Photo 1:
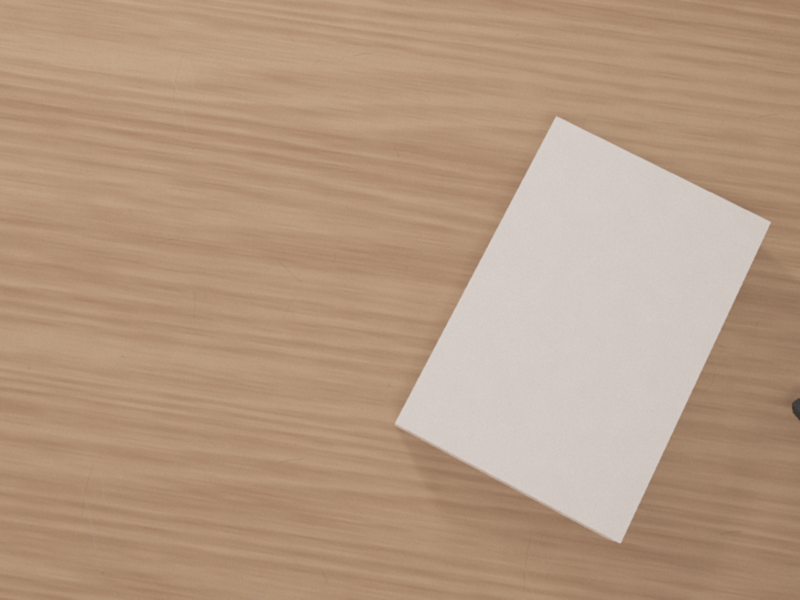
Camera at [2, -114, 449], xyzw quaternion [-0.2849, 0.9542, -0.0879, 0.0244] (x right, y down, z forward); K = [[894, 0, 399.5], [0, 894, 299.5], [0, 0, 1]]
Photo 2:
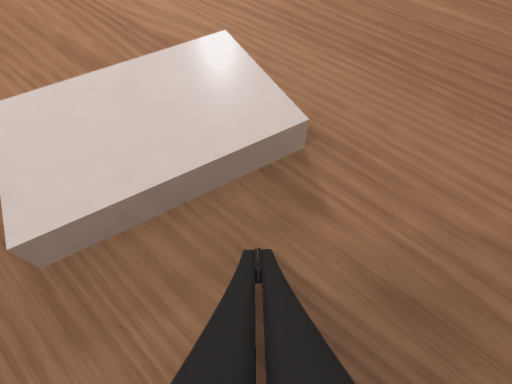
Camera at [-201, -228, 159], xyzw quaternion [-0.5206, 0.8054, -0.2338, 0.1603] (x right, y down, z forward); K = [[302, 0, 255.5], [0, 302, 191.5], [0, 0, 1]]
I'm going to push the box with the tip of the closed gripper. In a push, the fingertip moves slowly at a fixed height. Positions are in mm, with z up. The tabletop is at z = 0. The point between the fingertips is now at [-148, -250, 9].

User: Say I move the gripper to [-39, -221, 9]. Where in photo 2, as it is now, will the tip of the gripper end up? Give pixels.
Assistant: [153, 132]

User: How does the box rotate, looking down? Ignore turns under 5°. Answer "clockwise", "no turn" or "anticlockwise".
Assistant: no turn
